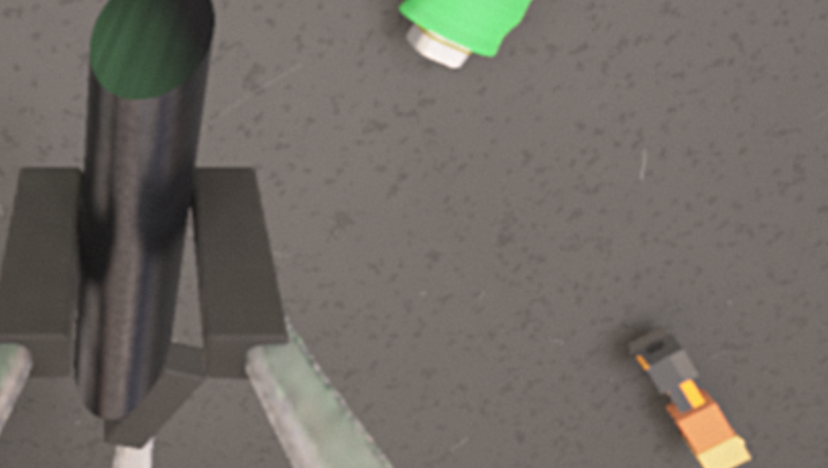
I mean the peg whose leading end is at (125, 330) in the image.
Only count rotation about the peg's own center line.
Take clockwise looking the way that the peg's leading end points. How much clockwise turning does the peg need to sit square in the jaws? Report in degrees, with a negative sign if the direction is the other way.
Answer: -11
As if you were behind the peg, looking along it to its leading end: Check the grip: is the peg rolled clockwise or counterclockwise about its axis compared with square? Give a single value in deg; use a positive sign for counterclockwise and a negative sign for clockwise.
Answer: -11
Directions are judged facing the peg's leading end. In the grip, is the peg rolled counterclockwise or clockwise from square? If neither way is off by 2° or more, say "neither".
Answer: counterclockwise
